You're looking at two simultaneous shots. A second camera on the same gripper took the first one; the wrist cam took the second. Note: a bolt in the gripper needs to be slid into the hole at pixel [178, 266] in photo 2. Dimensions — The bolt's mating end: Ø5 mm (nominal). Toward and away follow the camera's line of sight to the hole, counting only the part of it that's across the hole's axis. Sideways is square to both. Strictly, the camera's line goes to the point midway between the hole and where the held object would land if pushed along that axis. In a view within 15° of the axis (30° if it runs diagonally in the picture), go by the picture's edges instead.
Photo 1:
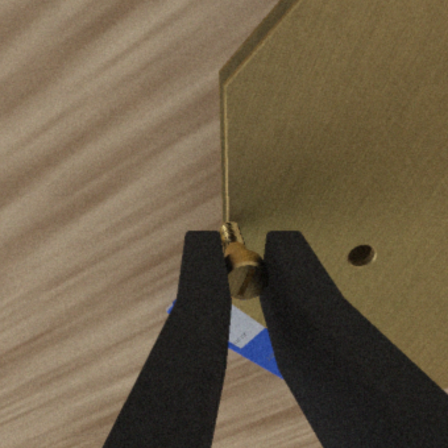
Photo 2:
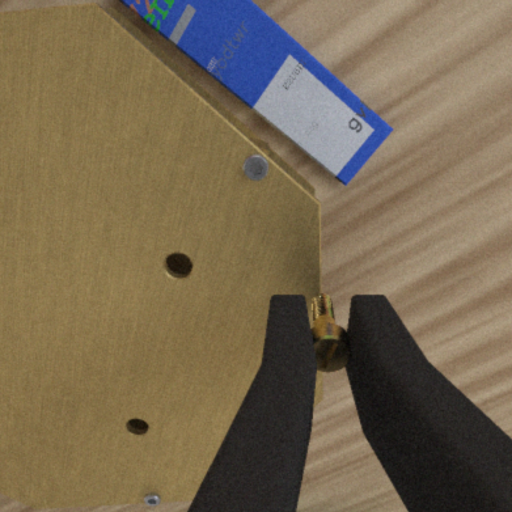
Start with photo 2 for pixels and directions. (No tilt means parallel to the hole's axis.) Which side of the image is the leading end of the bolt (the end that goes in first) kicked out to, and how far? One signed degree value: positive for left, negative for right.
-3°

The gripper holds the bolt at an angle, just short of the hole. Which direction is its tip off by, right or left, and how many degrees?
Right, 3 degrees

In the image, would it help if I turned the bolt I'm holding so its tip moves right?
No

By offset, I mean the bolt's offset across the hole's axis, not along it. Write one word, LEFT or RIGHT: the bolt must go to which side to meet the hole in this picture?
LEFT

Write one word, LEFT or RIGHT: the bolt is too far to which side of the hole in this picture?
RIGHT

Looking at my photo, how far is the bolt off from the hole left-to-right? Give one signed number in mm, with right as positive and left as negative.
+34 mm

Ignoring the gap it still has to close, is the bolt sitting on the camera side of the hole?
No
